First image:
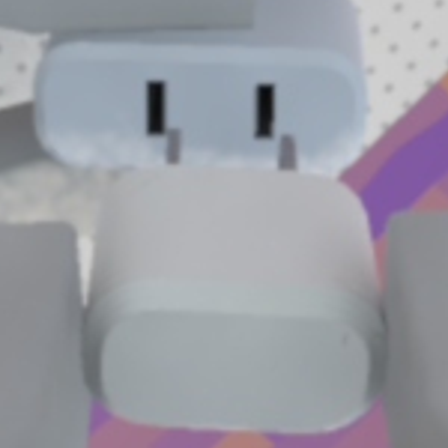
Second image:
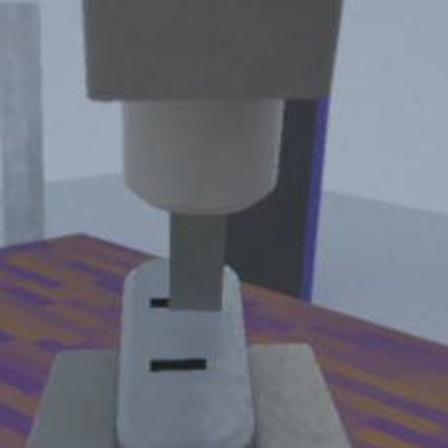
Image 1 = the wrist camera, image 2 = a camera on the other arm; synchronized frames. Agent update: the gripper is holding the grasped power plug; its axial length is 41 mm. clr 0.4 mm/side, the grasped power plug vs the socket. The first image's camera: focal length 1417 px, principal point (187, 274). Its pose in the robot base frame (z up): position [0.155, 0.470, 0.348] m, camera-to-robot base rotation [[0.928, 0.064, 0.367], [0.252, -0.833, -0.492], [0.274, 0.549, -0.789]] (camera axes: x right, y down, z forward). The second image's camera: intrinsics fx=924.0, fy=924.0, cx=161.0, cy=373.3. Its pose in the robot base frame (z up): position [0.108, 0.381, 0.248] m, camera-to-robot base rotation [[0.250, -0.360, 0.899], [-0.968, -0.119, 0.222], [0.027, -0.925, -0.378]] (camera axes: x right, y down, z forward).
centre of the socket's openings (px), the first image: (210, 110)
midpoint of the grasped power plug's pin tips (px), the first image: (228, 155)
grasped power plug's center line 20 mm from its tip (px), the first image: (231, 249)
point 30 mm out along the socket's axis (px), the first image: (194, 236)
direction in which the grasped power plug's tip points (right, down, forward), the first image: [0.01, -0.55, 0.84]
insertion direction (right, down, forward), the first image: [0.06, -0.51, 0.86]
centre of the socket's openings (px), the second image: (177, 332)
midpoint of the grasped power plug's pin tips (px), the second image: (196, 280)
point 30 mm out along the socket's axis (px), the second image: (169, 115)
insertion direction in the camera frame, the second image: [0.04, 0.74, 0.67]
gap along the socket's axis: 6.3 mm
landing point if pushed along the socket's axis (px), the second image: (197, 319)
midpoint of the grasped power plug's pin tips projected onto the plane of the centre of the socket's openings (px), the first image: (230, 131)
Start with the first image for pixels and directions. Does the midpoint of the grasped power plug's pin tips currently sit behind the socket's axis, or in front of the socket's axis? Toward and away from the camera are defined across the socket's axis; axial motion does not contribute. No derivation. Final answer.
behind
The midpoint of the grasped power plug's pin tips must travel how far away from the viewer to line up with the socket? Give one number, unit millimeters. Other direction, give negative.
-2.4
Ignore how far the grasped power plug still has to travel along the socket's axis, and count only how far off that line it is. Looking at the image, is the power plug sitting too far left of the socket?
No
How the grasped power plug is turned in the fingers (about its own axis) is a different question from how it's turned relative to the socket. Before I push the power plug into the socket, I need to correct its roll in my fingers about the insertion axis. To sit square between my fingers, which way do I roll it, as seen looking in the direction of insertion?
Counterclockwise
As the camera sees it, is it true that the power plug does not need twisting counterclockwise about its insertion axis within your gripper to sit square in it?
No
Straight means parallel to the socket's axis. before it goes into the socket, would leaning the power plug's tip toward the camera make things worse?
yes
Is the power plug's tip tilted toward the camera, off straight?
Yes.
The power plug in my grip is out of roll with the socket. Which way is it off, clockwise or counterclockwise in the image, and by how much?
Clockwise, by 3°.
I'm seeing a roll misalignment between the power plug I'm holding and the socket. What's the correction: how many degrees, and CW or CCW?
3° CCW
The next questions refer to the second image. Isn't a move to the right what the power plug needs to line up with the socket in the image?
No
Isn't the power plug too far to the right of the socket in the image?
Yes
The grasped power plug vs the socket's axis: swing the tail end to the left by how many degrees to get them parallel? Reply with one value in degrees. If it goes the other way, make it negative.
2
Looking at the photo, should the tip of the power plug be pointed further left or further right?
It should be pointed further right.
